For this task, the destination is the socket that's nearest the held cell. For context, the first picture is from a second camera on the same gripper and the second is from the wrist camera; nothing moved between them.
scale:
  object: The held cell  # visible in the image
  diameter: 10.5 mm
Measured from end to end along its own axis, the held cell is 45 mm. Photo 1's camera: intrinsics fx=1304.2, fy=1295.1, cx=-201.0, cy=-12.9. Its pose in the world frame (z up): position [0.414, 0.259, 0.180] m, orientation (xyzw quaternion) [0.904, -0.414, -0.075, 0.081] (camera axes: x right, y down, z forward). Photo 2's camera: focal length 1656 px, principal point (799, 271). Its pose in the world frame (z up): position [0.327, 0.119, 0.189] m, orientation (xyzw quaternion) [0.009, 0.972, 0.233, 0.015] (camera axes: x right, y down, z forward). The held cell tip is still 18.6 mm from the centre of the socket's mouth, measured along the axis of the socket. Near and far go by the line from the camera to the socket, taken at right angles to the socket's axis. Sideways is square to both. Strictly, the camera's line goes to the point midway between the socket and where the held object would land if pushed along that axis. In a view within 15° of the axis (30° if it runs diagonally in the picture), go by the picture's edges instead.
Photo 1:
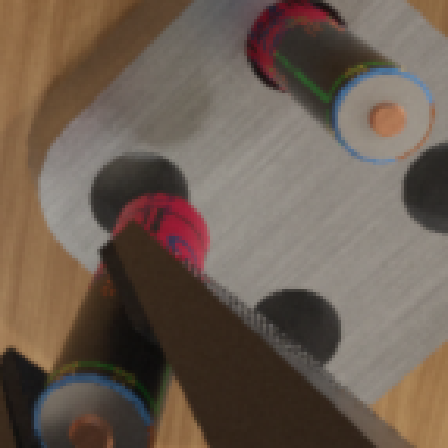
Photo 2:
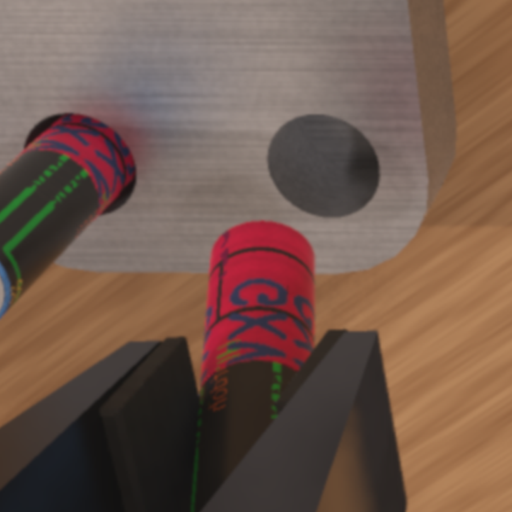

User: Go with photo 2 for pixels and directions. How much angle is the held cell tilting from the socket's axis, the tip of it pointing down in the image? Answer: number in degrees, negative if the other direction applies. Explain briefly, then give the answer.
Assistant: Tip at (263, 257)
20 mm back along its center line: (257, 387)
If it were straight, that would be at (196, 352)
The difference has a component of 40.8 px down in the image
At about 9.22 px/mm, that's 40.8 / 9.22 = 4.4 mm
Its back end leans asin(4.4 / 20) = 13° that way, so its tip points up in the image
So: -13
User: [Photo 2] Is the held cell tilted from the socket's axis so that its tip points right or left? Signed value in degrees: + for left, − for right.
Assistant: 14
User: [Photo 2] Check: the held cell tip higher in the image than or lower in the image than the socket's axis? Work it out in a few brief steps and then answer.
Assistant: Tip at (263, 257), socket at (323, 166)
Gap along the axis ≈ 18.6 mm
Pushed straight in, it lands at (314, 185)
Its miss has a component of 19.3 px down in the image
Scale that way ≈ 8.07 px/mm
Offset = 19.3 / 8.07 = 2.4 mm
So: Lower
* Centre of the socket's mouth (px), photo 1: (139, 197)
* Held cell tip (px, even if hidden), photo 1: (163, 234)
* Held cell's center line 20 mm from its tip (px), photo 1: (136, 309)
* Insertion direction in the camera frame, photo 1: [0.07, -0.21, 0.98]
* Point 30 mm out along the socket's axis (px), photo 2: (237, 287)
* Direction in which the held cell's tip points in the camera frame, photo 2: [-0.21, -0.63, 0.75]
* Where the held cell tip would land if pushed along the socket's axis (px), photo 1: (134, 178)
